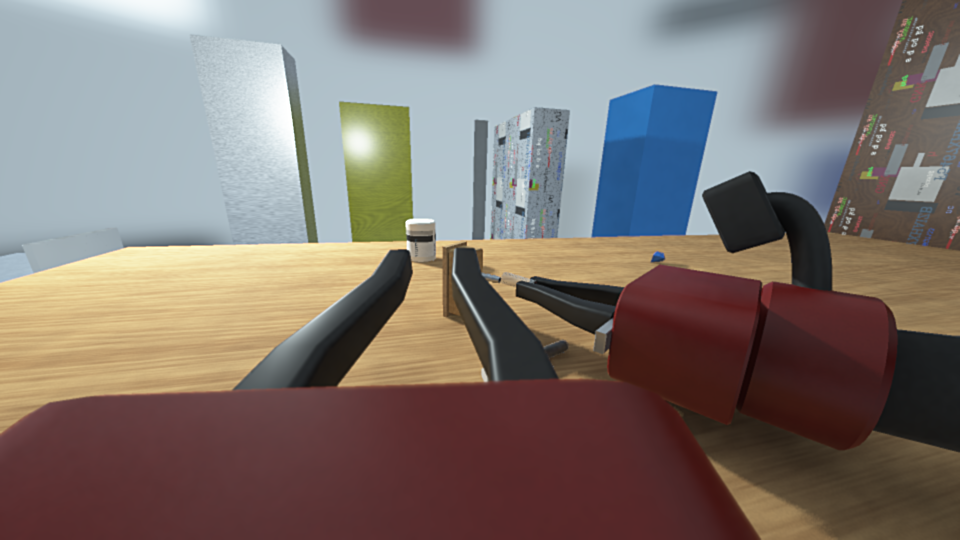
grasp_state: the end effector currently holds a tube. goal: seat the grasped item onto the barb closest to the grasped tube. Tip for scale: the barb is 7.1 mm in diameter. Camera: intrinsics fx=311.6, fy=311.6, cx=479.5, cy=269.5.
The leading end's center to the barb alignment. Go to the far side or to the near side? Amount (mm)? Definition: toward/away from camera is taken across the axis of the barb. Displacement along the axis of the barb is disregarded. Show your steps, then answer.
Leading end at (503, 277), barb at (499, 280)
Gap along the axis ≈ 0.8 mm
Pushed straight on, it lands at (502, 277)
Its miss has a component of 2.4 px to the far side
Scale that way ≈ 0.5 px/mm
Offset = 2.4 / 0.5 = 4.8 mm
So: 4.8 mm to the near side
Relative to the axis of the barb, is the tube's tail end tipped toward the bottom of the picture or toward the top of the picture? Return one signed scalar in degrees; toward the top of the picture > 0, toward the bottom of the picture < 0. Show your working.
Leading end at (503, 277)
10 mm back along its center line: (513, 280)
If it were straight, that would be at (513, 279)
The difference has a component of 0.9 px toward the bottom of the picture
At about 1.15 px/mm, that's 0.9 / 1.15 = 0.8 mm
Its tail end leans asin(0.8 / 10) = 5° that way, so its leading end points toward the top of the picture
So: -5
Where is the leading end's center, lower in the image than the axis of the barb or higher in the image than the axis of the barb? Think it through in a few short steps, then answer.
Leading end at (503, 277), barb at (499, 280)
Gap along the axis ≈ 0.8 mm
Pushed straight on, it lands at (502, 277)
Its miss has a component of 3.5 px toward the top of the picture
Scale that way ≈ 1.14 px/mm
Offset = 3.5 / 1.14 = 3.1 mm
So: higher
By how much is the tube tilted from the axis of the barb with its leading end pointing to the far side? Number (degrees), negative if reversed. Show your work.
If it were straight, the tube would be seen about 64° from end-on
It's seen about 65° from end-on
Its tail end leans 65 - 64 = 1° to the far side, so its leading end points to the near side
So: -1
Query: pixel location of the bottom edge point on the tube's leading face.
(501, 283)
